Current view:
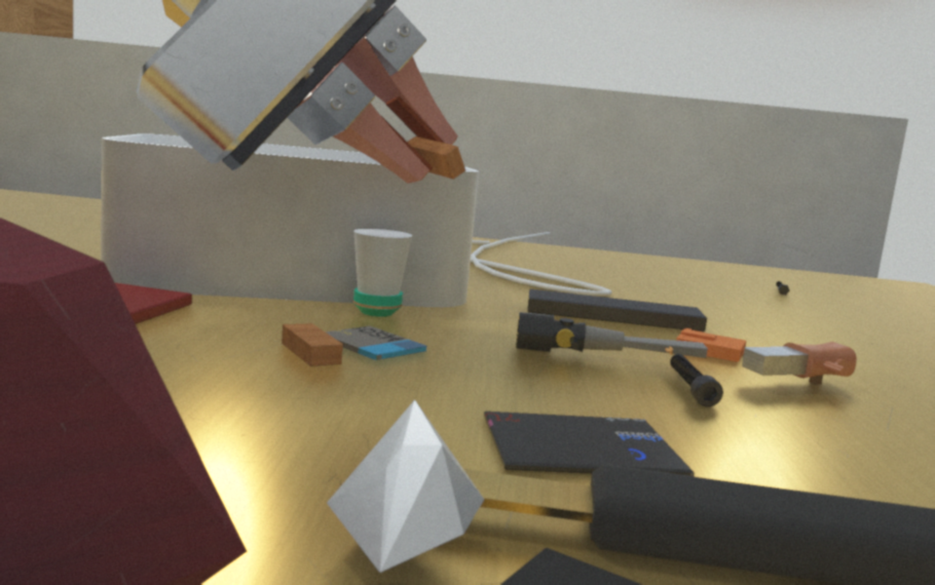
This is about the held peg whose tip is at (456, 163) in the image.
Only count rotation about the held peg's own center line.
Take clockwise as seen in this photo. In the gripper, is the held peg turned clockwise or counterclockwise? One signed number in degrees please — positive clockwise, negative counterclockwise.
17
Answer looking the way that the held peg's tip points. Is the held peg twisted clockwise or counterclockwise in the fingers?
Counterclockwise
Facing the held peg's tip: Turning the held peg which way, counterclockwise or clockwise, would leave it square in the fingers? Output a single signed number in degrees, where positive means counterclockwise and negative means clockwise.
17
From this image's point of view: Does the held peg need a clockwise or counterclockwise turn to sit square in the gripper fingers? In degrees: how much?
Counterclockwise, 17°
